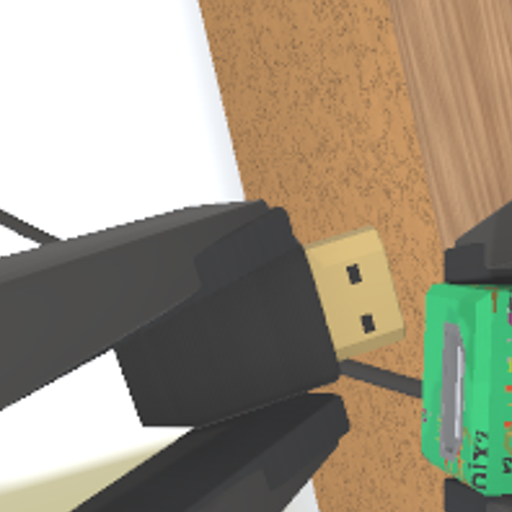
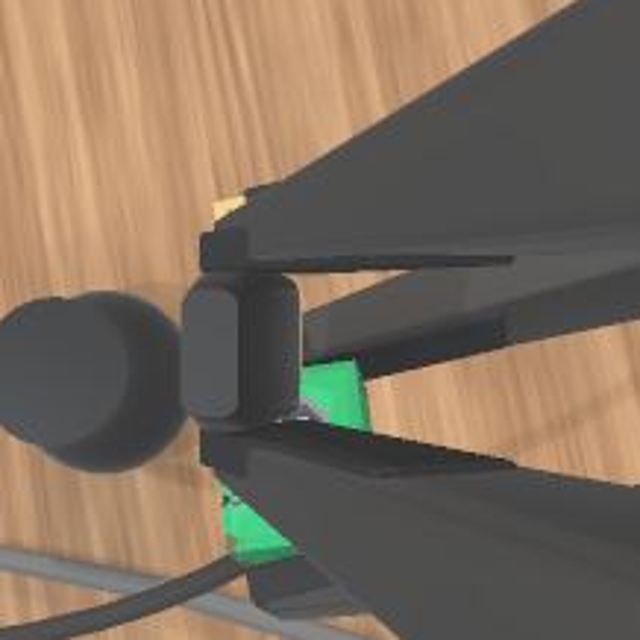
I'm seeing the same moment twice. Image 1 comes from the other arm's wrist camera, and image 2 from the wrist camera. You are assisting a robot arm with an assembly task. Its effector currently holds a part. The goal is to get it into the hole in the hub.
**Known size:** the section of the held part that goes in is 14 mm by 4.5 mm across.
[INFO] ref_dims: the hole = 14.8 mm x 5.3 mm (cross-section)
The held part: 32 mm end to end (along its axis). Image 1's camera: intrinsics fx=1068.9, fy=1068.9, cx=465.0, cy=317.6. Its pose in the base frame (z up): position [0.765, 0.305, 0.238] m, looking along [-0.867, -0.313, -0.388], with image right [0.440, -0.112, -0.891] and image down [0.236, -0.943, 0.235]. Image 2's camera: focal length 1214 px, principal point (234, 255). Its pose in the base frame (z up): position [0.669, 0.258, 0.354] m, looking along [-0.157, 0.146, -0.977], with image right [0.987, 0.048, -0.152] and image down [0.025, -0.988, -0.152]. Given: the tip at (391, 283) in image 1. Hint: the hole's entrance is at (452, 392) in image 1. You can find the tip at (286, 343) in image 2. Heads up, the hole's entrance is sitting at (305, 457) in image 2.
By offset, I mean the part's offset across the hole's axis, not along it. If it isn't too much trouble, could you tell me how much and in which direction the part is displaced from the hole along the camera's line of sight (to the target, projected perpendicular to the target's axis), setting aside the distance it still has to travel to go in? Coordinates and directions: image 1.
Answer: 1.4 mm toward the camera
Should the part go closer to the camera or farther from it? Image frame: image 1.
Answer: Farther
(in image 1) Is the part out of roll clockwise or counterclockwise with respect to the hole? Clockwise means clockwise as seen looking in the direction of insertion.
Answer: Clockwise
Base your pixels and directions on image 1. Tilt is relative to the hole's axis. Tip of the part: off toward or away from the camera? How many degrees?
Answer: Toward, 9°
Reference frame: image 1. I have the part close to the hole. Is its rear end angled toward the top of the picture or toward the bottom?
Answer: Bottom
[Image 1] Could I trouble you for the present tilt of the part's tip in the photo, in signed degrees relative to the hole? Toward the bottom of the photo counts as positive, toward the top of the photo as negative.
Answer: -18°
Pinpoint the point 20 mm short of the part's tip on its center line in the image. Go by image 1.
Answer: (226, 336)
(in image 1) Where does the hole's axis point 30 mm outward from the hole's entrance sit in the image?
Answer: (202, 398)
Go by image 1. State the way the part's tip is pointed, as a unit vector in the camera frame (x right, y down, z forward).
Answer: [0.93, -0.31, 0.22]
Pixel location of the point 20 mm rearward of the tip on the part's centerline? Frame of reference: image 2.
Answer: (241, 349)
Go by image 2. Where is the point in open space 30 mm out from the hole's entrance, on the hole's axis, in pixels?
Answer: (260, 396)
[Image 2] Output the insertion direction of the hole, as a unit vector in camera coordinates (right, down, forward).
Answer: [0.22, 0.37, 0.90]
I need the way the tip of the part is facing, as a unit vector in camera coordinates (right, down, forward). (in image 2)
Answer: [0.30, 0.04, 0.95]
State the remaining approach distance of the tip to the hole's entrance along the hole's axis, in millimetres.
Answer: 8.3 mm
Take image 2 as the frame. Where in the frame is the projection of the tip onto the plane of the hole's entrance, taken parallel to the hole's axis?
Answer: (297, 362)
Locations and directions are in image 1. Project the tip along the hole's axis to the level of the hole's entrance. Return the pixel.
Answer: (456, 284)
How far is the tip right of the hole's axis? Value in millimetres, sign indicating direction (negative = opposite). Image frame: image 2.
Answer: -0.9
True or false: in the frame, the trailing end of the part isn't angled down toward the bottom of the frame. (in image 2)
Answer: False
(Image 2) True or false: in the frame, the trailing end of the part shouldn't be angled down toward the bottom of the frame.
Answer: True
